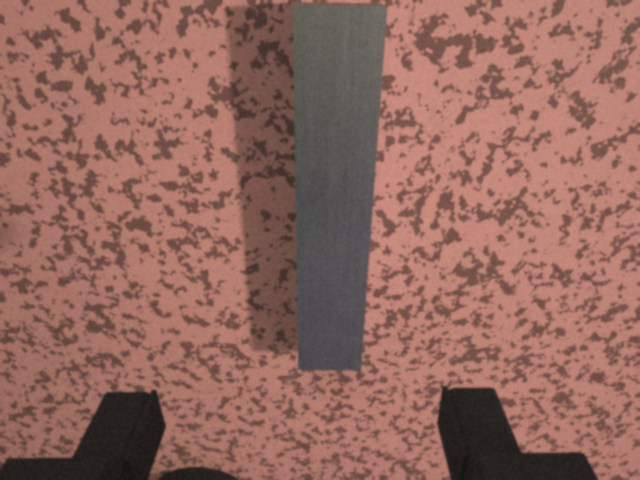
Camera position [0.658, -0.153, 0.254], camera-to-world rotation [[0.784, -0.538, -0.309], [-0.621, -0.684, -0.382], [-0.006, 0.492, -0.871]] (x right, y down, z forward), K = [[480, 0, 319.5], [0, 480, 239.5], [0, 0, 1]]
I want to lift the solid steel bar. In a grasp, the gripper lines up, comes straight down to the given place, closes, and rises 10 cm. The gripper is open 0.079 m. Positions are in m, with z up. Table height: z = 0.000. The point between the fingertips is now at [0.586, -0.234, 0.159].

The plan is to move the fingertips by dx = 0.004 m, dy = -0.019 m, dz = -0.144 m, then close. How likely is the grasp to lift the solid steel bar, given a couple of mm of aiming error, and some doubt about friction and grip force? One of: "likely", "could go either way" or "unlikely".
could go either way

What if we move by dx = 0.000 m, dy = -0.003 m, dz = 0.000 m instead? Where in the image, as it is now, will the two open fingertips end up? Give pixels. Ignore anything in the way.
[169, 413] and [444, 410]

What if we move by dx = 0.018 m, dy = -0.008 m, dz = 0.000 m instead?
[225, 395] and [509, 392]

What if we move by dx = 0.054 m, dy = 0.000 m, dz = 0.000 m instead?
[308, 315] and [626, 310]

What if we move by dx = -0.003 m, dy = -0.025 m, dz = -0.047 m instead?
[238, 350] and [439, 347]

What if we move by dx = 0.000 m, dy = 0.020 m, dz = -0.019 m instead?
[131, 323] and [391, 319]

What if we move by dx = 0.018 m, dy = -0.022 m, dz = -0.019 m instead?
[266, 375] and [509, 372]

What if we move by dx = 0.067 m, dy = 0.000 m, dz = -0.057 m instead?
[343, 193] and [573, 188]
